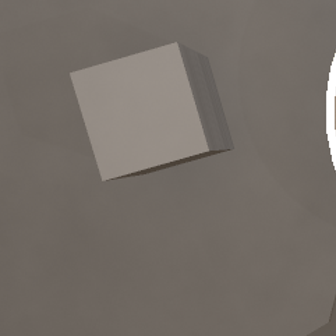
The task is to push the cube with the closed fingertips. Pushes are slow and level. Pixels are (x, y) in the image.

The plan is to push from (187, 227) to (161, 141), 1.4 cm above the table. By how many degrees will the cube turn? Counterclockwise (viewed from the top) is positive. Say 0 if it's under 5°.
-15

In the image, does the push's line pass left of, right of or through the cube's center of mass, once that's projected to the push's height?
Left of it

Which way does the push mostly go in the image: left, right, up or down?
up
